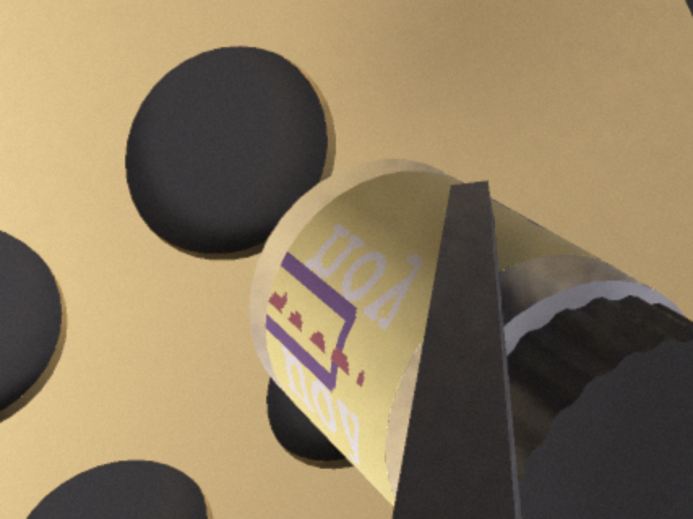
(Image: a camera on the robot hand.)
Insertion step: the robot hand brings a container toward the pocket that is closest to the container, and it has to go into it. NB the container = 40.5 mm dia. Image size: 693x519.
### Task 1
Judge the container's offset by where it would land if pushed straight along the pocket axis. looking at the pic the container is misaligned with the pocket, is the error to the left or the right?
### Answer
to the left

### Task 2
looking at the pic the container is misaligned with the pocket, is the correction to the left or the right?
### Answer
to the right
